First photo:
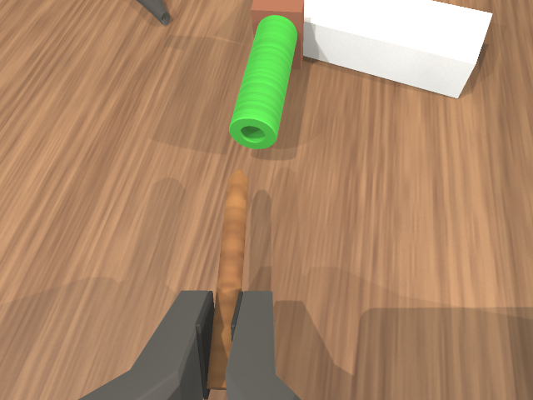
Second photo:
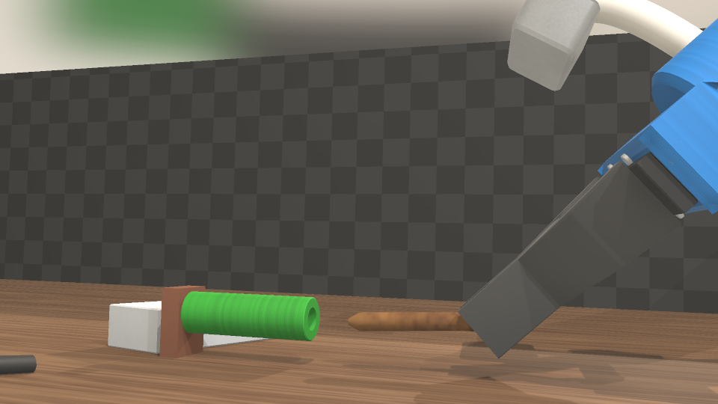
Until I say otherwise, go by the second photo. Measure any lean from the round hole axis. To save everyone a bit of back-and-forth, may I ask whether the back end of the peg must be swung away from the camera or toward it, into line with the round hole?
Toward
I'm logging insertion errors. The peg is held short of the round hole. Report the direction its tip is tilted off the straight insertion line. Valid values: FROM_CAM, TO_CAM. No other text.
TO_CAM
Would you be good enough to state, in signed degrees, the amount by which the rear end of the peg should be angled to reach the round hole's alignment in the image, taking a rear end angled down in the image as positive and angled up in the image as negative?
+3°
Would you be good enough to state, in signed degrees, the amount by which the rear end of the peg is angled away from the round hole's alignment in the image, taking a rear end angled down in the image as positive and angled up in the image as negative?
-3°
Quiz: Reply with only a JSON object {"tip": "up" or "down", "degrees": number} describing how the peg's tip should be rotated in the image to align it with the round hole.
{"tip": "up", "degrees": 3}
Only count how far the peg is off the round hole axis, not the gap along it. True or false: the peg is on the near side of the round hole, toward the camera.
True
